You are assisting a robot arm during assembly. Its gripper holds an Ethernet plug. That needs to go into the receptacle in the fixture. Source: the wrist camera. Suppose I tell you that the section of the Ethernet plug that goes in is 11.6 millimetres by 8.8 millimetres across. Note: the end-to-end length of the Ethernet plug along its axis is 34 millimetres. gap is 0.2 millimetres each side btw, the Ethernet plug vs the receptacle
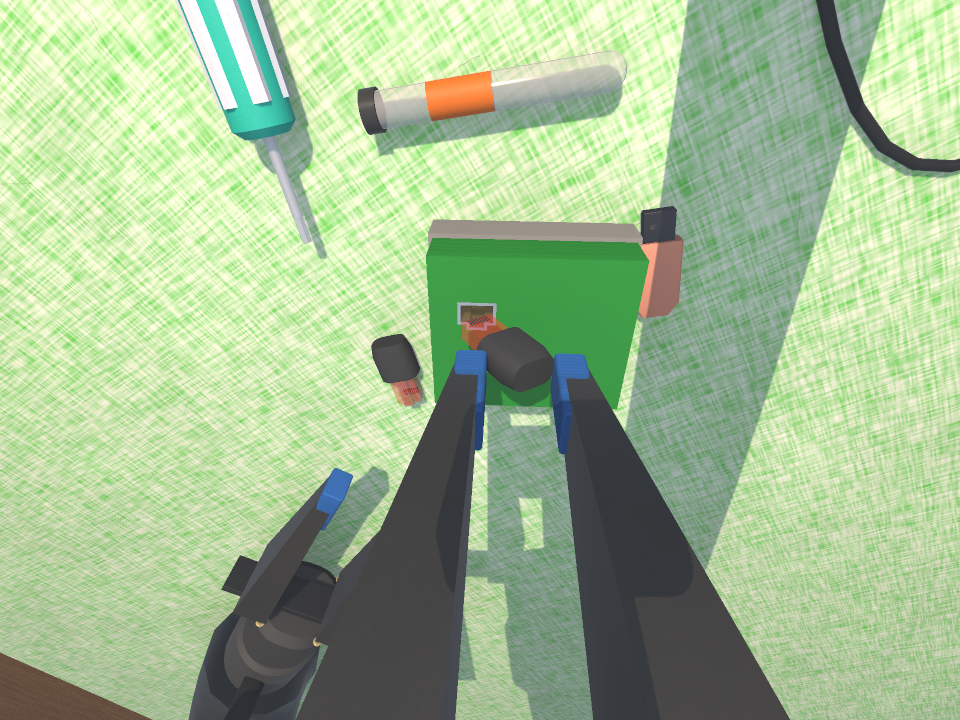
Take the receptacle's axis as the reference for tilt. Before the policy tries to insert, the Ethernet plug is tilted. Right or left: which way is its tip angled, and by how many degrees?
Left, 34 degrees
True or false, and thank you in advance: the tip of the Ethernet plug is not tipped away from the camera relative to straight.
False
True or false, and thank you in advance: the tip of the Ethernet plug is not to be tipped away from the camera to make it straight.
True
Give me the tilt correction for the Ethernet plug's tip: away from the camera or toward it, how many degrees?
Toward the camera, 4°
